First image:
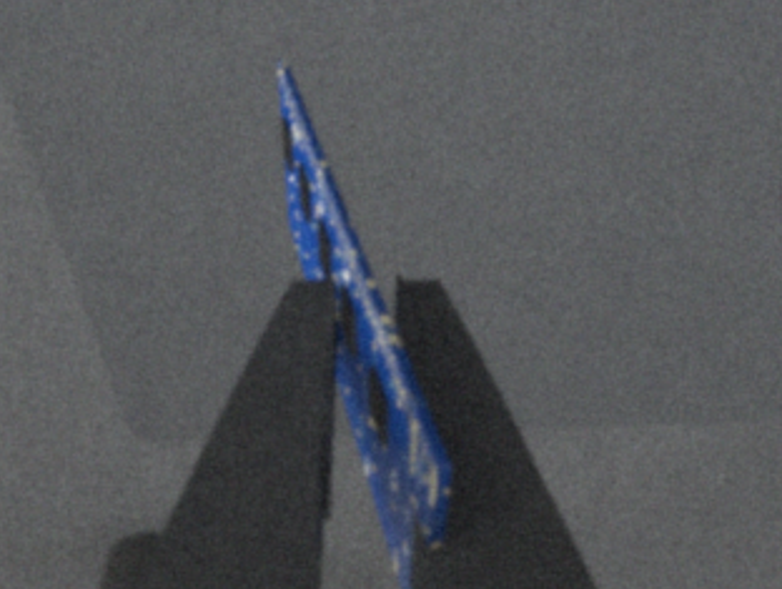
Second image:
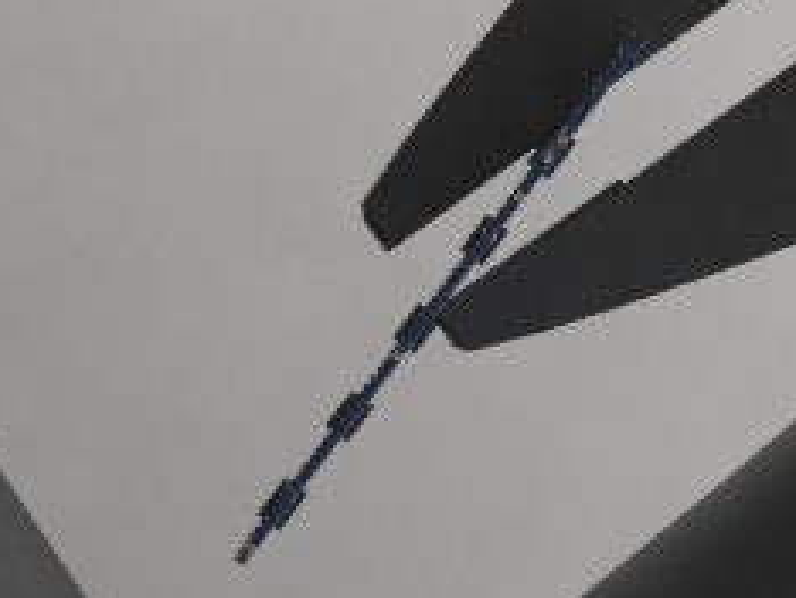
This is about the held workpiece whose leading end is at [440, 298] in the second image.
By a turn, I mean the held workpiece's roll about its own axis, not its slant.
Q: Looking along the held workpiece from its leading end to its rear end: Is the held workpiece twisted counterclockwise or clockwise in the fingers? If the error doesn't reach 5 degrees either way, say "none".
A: Counterclockwise

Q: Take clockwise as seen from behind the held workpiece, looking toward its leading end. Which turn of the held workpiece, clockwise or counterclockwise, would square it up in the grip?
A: Counterclockwise

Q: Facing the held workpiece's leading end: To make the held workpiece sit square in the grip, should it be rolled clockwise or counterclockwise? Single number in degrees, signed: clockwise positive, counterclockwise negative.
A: 17
